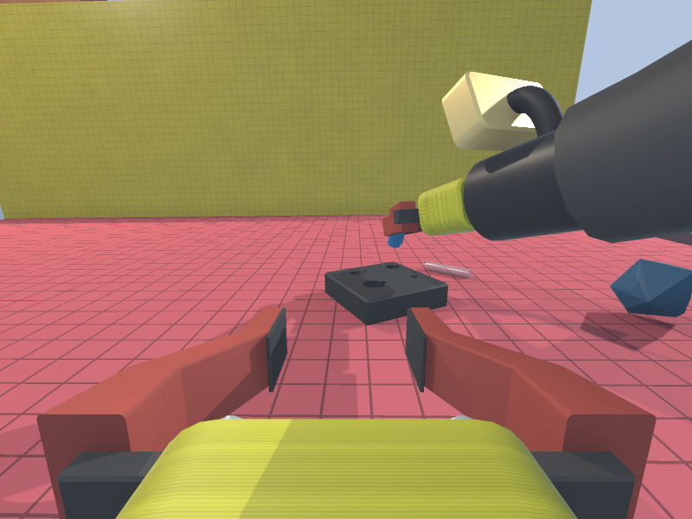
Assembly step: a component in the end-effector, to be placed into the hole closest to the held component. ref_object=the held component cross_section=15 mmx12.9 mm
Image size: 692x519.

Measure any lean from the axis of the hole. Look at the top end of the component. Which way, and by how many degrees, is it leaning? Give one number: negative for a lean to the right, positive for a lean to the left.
-11°
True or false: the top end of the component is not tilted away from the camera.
True
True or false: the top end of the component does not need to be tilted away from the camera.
False
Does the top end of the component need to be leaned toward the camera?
No
